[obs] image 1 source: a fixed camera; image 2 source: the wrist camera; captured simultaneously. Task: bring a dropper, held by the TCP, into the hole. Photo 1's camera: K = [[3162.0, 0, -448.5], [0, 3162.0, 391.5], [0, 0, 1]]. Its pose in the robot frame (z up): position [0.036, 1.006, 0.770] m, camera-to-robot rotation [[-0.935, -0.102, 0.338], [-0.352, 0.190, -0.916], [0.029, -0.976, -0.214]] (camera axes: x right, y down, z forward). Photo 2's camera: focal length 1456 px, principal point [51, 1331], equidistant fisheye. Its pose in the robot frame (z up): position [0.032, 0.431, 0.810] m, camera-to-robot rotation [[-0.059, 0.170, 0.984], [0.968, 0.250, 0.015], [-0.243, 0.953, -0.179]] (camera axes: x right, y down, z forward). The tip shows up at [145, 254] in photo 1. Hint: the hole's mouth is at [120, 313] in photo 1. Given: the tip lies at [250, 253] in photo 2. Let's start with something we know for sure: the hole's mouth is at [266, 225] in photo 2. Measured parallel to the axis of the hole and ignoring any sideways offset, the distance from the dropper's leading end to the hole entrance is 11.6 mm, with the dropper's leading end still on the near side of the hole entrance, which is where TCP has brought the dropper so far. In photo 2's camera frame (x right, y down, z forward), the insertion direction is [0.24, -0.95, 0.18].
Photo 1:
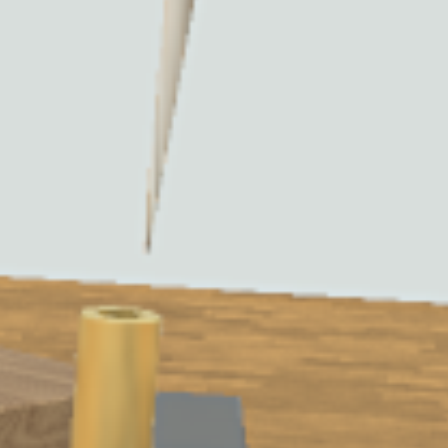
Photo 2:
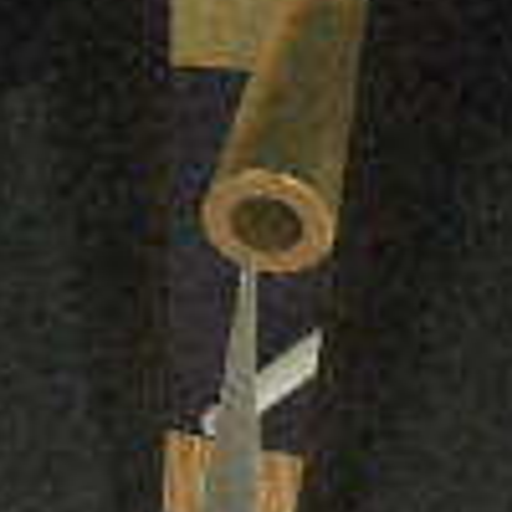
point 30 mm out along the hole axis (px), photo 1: [131, 154]
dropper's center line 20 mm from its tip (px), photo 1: [159, 150]
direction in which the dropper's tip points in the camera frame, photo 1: [-0.06, 0.94, 0.34]
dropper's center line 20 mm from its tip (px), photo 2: [242, 353]
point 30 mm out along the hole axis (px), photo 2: [220, 377]
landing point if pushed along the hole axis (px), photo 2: [267, 200]
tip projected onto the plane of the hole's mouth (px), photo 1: [140, 315]
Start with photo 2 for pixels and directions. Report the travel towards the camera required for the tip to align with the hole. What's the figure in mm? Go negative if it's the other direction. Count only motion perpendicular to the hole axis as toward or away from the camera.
-3.7
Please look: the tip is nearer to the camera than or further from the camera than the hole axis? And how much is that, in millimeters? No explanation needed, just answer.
3.7 mm nearer
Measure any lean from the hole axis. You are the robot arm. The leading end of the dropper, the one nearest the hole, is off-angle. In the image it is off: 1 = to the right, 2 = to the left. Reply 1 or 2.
2
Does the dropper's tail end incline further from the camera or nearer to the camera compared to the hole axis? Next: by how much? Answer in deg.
5° nearer
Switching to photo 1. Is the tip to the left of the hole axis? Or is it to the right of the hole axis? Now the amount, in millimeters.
3.8 mm right
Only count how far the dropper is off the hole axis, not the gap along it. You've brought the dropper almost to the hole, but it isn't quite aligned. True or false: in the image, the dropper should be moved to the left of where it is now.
True
